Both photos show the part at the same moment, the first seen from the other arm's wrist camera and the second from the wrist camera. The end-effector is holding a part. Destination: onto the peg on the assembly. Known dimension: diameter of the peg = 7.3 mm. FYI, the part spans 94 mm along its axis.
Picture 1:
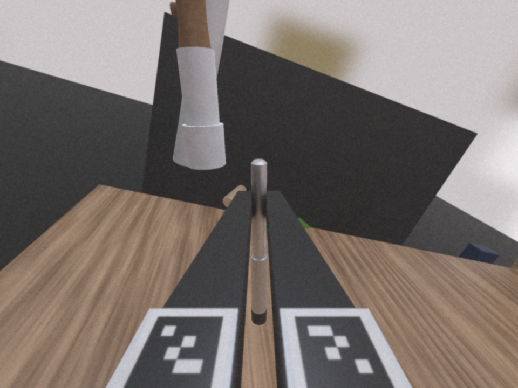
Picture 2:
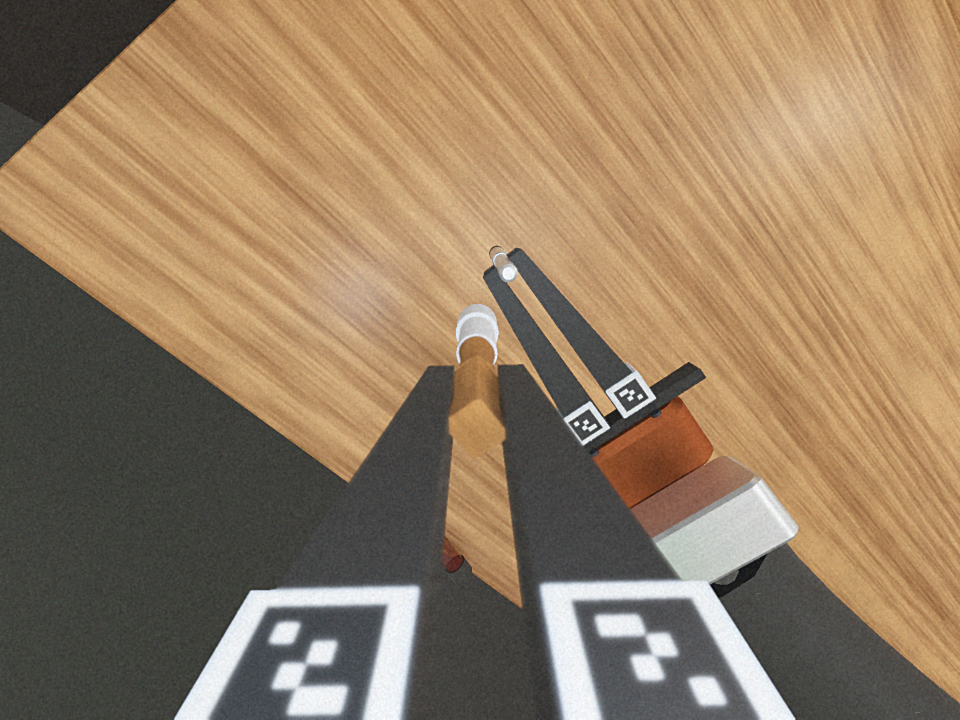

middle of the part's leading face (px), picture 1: [206, 164]
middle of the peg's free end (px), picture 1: [259, 160]
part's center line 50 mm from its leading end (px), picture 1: [193, 23]
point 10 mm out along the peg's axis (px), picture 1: [259, 138]
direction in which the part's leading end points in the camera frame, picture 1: [0.01, 0.92, 0.38]
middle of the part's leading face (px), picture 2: [477, 322]
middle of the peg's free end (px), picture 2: [508, 273]
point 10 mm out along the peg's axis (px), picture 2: [510, 276]
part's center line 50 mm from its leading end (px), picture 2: [476, 361]
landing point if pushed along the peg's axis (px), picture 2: [477, 322]
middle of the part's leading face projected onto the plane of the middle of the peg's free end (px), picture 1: [206, 165]
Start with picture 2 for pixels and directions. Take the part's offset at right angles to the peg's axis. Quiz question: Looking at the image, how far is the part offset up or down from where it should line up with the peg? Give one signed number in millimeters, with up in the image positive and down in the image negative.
-20 mm
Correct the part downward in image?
No
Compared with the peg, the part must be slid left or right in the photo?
Right
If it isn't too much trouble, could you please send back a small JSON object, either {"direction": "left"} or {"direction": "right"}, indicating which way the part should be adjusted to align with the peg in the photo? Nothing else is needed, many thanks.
{"direction": "right"}
